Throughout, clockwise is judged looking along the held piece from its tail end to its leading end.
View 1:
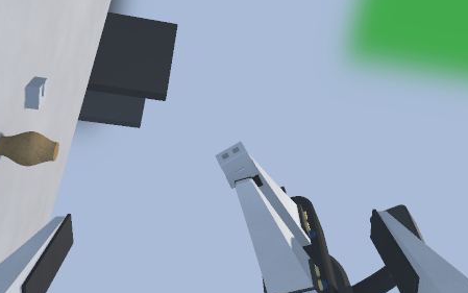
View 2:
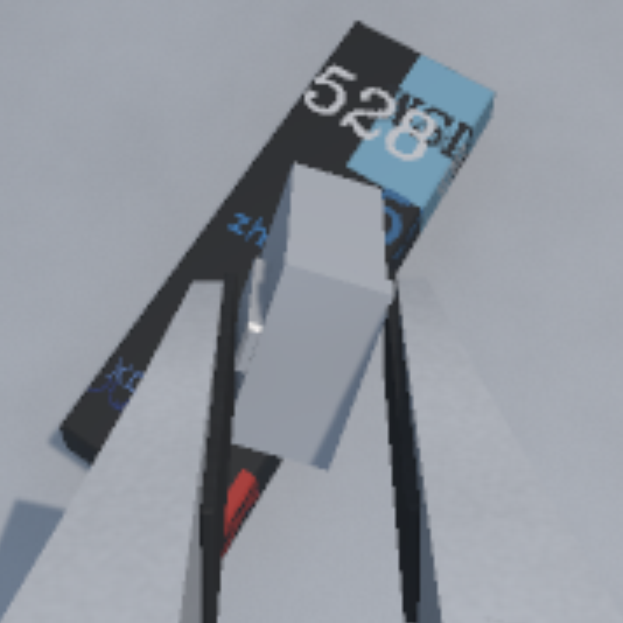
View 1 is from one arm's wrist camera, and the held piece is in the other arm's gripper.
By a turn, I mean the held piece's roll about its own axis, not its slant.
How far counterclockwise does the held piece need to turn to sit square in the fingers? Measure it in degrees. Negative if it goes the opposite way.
18
